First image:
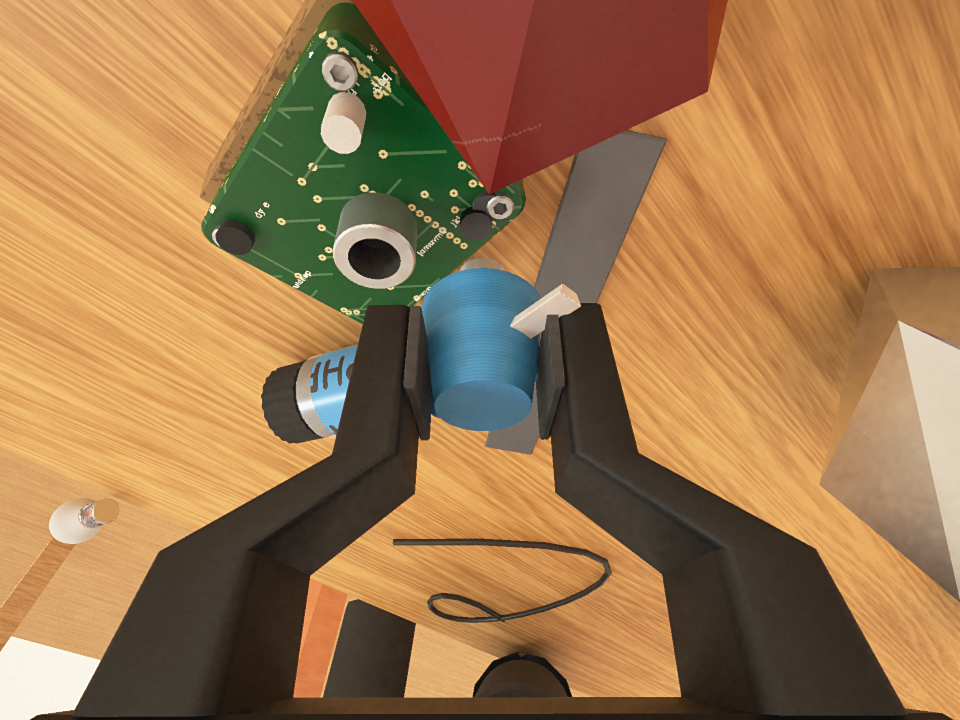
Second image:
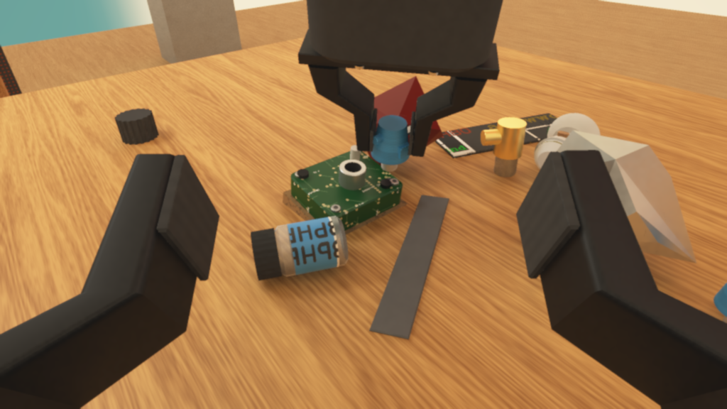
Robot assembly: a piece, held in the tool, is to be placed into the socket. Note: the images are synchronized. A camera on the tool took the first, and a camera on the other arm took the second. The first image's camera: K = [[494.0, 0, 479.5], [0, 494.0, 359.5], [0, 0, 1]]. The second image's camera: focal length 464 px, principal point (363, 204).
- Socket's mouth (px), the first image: (374, 259)
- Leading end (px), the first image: (482, 274)
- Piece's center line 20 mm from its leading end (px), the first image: (482, 353)
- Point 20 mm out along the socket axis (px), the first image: (364, 331)
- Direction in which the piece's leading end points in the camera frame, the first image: [0.00, -0.80, 0.60]
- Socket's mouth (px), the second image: (353, 167)
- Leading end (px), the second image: (389, 166)
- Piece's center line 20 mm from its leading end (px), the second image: (391, 139)
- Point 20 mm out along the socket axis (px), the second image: (355, 139)
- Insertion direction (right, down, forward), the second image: [-0.08, 0.75, 0.65]
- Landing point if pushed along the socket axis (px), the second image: (388, 173)
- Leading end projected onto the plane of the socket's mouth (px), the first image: (481, 259)
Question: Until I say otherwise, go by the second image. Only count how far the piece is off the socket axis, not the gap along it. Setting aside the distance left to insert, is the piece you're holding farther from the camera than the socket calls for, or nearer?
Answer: Nearer
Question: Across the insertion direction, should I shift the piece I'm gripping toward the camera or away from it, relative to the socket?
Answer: I should shift it away from the camera.
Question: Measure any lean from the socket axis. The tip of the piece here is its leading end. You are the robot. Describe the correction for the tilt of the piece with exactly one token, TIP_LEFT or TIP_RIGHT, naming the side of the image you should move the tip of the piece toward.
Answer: TIP_LEFT
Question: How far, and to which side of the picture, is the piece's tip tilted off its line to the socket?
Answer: 3° to the right
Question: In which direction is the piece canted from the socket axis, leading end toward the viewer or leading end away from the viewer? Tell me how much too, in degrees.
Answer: 2° away
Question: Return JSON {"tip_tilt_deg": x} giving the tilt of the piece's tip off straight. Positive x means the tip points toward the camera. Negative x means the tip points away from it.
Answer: {"tip_tilt_deg": -2}
